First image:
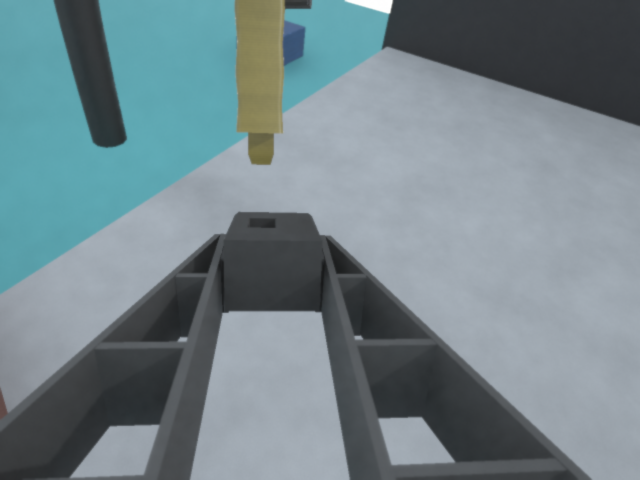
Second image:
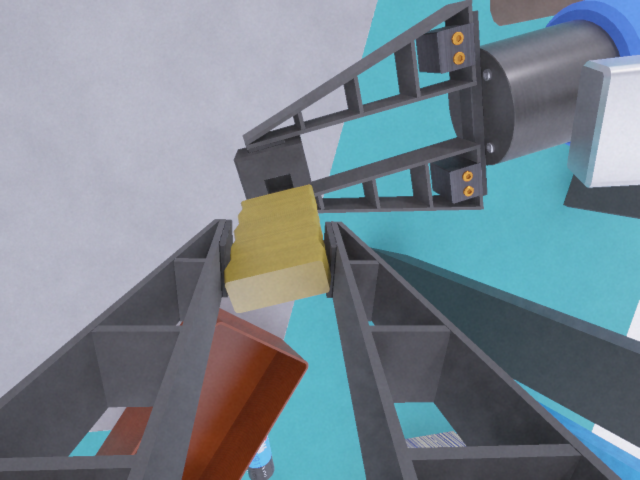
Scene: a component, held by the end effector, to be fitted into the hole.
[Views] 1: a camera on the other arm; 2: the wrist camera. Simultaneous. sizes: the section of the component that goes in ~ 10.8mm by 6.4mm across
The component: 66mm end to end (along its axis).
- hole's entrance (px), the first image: (262, 222)
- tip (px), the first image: (261, 163)
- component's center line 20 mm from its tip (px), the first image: (261, 83)
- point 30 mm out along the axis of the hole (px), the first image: (262, 108)
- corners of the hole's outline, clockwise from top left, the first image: (250, 217), (275, 218), (275, 227), (247, 227)
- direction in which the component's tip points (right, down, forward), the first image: [-0.03, 0.97, 0.25]
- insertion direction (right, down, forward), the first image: [-0.04, 0.97, 0.25]
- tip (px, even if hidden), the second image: (279, 198)
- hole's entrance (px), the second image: (279, 185)
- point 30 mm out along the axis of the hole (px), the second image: (278, 210)
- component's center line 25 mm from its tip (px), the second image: (278, 223)
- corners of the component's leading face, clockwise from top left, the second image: (268, 195), (287, 190), (290, 201), (271, 206)
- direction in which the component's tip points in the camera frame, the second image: [-0.07, -0.43, 0.90]
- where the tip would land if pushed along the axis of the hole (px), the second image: (279, 185)
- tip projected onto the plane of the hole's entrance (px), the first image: (261, 222)

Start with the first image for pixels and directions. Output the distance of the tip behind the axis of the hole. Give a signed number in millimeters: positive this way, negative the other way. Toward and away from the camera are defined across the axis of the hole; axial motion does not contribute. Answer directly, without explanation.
-0.1

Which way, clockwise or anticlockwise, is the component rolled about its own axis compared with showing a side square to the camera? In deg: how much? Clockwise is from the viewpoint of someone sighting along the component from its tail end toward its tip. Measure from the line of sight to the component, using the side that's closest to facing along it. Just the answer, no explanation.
2° clockwise

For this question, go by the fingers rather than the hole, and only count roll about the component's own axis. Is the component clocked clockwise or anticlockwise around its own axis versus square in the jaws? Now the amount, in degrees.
16° anticlockwise

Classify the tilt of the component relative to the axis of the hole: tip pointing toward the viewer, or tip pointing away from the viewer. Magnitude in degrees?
0°
